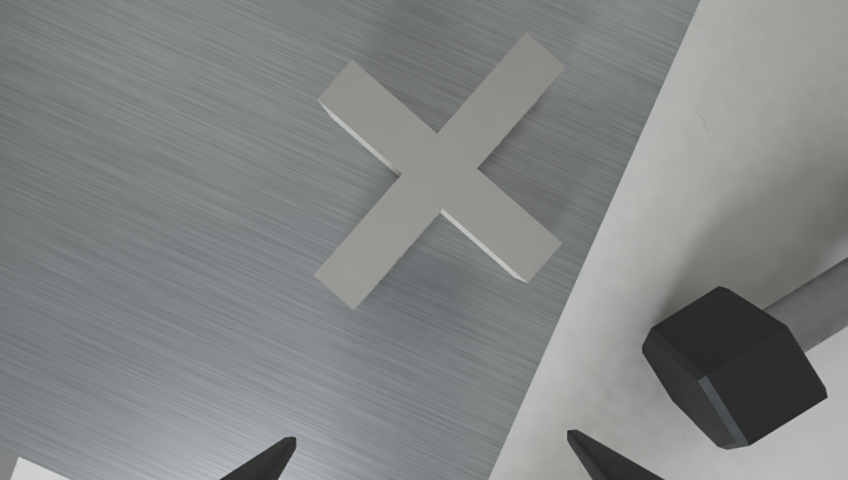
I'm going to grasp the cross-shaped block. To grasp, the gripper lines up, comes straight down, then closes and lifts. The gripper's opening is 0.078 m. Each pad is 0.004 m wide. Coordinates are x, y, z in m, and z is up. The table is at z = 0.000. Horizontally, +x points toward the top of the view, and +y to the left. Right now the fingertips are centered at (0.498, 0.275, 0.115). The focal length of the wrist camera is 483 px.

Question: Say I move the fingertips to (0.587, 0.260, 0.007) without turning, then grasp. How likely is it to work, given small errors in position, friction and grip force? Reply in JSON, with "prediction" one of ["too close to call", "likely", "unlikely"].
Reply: {"prediction": "likely"}

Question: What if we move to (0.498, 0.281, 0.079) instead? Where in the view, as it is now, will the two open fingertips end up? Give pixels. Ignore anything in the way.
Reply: (307, 400) and (521, 395)

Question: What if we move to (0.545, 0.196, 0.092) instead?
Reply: (550, 275) and (783, 268)

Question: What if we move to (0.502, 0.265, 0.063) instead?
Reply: (357, 377) and (553, 372)

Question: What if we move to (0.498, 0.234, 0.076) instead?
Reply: (438, 398) and (650, 393)

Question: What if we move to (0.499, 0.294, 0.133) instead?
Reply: (204, 468) and (514, 461)

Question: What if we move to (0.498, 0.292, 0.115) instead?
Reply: (239, 442) and (509, 435)

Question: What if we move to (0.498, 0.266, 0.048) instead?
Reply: (360, 376) and (543, 372)
